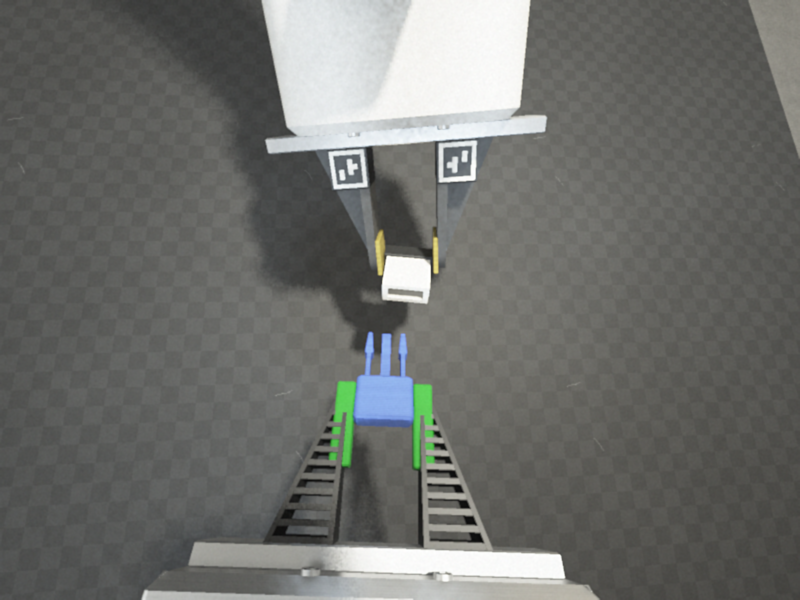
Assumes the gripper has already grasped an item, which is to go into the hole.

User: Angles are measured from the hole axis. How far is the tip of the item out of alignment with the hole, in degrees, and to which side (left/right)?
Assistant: 4 degrees, left
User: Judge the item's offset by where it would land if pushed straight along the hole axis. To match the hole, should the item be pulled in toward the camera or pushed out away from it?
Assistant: Pulled in
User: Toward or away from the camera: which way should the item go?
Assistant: Toward the camera
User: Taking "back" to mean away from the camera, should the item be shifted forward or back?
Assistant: forward
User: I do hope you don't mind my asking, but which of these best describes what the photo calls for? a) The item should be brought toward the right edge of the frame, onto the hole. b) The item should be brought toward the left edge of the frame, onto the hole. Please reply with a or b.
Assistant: a
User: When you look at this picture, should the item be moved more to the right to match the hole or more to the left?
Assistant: right
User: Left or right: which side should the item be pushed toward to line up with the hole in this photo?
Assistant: right
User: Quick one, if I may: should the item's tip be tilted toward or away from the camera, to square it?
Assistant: Away
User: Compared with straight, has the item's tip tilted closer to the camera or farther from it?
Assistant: Closer to the camera.
